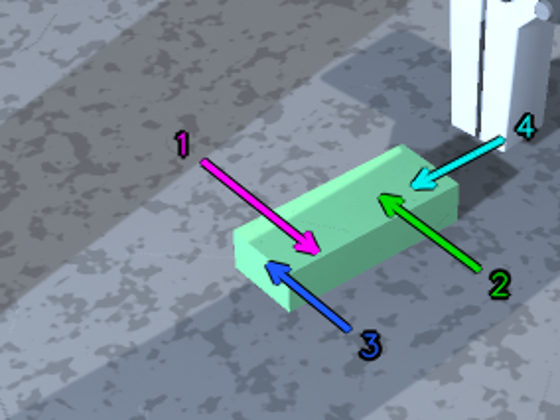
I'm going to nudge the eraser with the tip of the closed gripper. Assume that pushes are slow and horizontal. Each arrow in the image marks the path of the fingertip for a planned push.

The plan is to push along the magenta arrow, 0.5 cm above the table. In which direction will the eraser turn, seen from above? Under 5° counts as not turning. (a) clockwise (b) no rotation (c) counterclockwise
c
